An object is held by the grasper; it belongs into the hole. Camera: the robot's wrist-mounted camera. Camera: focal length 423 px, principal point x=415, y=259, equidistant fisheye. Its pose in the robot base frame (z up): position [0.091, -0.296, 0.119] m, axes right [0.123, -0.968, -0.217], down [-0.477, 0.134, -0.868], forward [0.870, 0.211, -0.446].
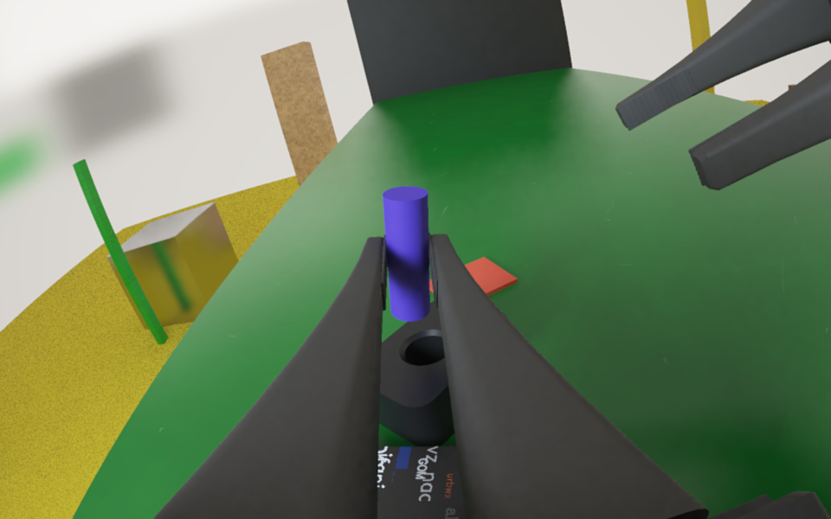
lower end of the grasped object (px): x=410, y=309
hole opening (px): x=426, y=346
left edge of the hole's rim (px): x=403, y=352
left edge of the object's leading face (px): x=391, y=311
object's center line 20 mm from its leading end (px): x=408, y=259
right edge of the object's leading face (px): x=429, y=307
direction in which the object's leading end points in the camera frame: [0.03, 0.88, 0.47]
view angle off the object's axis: 55°
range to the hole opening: 15.6 cm
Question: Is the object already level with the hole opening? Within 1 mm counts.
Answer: no
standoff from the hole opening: 15.5 mm
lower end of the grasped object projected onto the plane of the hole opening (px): x=419, y=343
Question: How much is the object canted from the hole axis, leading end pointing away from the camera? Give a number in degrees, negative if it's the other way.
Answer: 3
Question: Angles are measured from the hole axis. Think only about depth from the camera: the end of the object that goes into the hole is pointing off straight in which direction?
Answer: Away from the camera
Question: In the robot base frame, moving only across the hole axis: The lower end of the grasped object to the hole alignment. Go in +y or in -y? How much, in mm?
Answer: 2.7 mm -y
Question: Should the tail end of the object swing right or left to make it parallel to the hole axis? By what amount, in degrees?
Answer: 10° left
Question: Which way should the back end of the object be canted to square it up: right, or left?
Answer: It should be canted left.
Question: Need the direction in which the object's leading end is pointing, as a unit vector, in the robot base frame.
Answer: [-0.01, 0.19, -0.98]
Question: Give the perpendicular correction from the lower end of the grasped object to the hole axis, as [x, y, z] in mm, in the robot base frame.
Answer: [-2.5, -2.7, 0.0]
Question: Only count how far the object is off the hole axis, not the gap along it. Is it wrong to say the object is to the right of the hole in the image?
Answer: Yes
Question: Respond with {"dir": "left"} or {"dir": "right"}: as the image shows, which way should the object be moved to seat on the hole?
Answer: {"dir": "right"}
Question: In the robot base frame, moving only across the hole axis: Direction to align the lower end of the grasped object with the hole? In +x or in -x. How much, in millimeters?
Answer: 2.5 mm -x
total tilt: 11°
